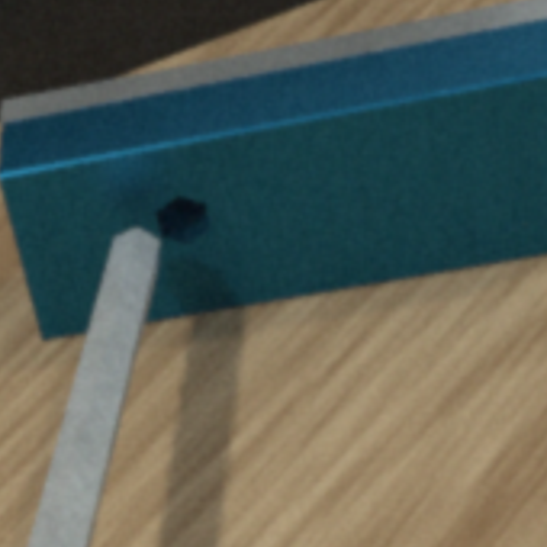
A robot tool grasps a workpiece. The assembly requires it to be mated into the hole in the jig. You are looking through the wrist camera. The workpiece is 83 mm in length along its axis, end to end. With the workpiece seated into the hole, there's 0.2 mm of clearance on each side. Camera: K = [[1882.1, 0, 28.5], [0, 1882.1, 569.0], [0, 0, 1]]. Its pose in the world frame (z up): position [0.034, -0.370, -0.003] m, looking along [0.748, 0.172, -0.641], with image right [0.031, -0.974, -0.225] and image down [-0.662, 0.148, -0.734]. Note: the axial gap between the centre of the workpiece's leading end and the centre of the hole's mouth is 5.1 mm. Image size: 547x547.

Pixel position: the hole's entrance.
(183, 220)
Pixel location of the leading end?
(137, 248)
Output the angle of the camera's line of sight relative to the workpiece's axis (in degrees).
32 deg
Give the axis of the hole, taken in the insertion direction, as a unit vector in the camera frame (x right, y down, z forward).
[0.04, -0.66, 0.75]
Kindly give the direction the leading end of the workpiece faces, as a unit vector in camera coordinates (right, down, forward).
[0.18, -0.64, 0.74]
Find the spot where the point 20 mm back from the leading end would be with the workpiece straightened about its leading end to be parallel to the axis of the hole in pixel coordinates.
(139, 369)
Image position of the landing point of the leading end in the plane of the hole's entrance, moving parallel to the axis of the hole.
(137, 221)
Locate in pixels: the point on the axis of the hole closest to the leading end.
(184, 248)
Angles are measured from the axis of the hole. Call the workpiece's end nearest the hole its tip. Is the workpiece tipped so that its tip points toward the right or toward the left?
Its tip points toward the right.
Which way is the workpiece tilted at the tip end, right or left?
Right
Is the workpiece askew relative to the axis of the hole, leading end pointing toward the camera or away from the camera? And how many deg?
Away, 1 deg
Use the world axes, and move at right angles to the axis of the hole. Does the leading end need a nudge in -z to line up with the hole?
Yes
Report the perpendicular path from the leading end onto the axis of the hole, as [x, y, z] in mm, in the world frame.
[0.0, -4.4, -0.9]
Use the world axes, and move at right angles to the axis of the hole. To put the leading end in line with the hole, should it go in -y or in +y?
-y
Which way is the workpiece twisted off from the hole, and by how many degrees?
Clockwise, 12°
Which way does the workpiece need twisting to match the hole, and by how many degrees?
Counterclockwise, 12°
